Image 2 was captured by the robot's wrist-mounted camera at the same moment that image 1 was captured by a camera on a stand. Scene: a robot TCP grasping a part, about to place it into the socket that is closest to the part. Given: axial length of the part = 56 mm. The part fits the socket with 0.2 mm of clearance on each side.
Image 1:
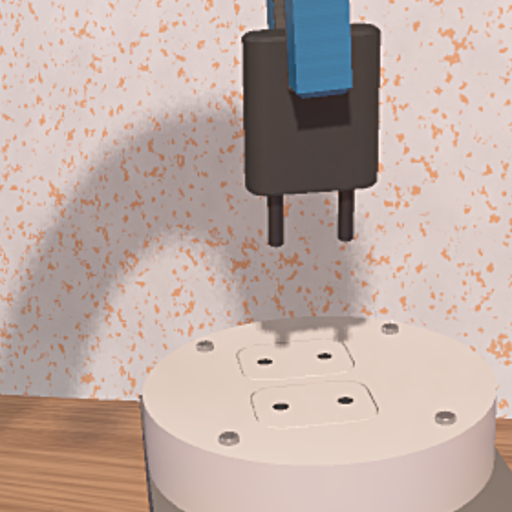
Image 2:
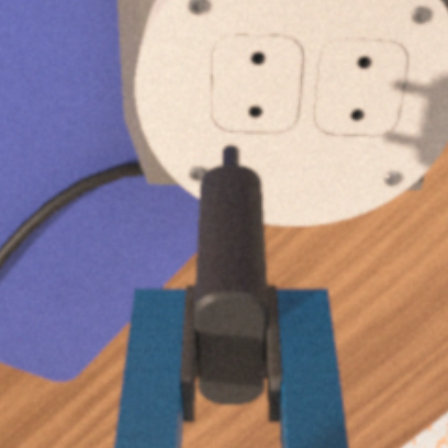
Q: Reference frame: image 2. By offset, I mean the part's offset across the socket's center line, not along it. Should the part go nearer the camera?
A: No
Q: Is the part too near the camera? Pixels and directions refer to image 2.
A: Yes
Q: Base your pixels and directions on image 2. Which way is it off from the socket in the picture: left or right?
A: Left
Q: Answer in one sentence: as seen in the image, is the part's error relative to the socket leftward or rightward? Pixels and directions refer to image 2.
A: Its error is leftward.
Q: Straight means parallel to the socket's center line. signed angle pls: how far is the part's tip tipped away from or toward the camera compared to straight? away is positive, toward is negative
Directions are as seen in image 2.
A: -2°
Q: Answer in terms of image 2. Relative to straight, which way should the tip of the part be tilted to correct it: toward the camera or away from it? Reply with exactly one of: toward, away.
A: away
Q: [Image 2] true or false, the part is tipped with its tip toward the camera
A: true
